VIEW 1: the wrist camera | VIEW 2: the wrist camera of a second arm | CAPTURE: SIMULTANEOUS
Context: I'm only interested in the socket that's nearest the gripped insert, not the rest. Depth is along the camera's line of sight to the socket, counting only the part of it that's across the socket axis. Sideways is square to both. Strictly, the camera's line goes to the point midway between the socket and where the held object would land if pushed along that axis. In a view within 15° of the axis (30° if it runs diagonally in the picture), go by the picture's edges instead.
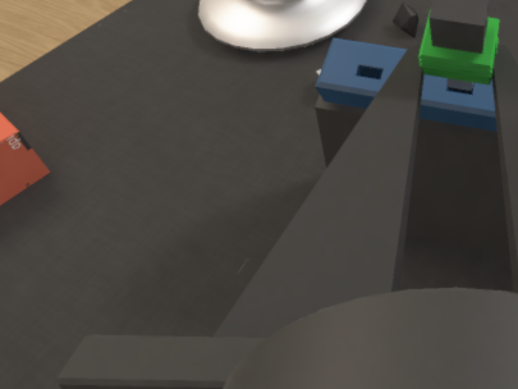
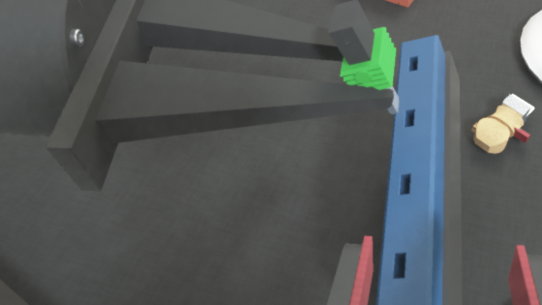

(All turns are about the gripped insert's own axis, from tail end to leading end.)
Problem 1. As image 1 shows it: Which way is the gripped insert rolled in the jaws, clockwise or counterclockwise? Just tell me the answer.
clockwise
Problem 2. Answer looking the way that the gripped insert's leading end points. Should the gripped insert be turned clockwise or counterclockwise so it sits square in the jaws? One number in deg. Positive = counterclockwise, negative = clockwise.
+10
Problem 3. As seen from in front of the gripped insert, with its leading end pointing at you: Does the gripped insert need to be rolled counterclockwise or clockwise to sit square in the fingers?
clockwise
